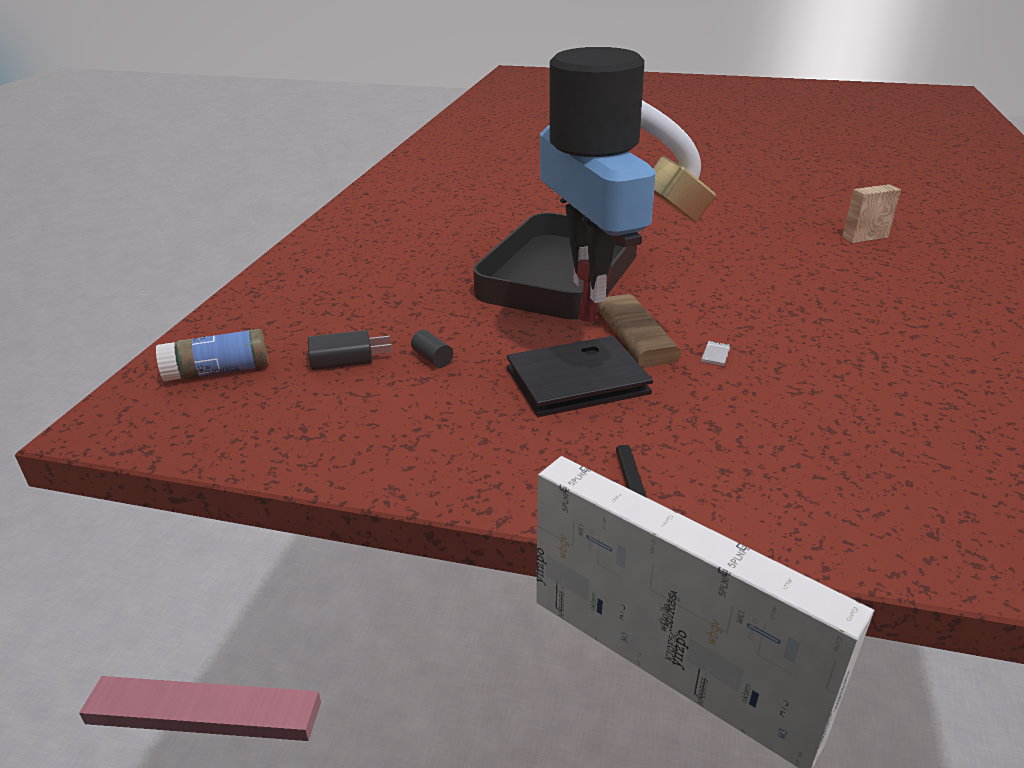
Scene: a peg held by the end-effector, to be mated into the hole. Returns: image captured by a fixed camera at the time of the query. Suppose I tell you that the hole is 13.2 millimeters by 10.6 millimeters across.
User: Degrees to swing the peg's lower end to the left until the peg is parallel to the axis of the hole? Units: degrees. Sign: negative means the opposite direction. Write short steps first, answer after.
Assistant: Lower end at [587, 319]
10 mm back along its center line: [588, 305]
If it were straight, that would be at [587, 306]
The difference has a component of 1.2 px to the right
At about 1.42 px/mm, that's 1.2 / 1.42 = 0.8 mm
Its upper end leans asin(0.8 / 10) = 5° that way, so its lower end points to the left
Answer: -5

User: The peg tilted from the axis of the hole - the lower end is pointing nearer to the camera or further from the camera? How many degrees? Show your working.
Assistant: Lower end at [587, 319]
10 mm back along its center line: [588, 305]
If it were straight, that would be at [587, 306]
The difference has a component of 1.6 px further from the camera
At about 0.66 px/mm, that's 1.6 / 0.66 = 2.4 mm
Its upper end leans asin(2.4 / 10) = 14° that way, so its lower end points nearer to the camera
Answer: 14° nearer
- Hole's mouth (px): [590, 350]
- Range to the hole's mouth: 57.8 cm
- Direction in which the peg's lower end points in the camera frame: [-0.11, 0.93, 0.35]
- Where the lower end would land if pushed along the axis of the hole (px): [585, 351]
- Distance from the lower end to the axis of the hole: 4.1 mm
